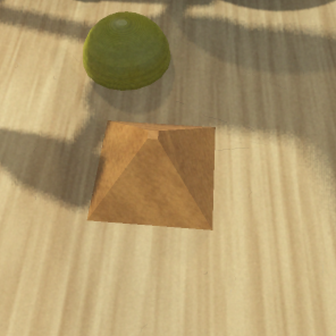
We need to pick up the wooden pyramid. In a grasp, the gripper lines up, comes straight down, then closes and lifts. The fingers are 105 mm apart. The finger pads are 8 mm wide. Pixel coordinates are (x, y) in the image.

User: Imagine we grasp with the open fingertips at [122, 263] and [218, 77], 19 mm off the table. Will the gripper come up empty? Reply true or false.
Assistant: true
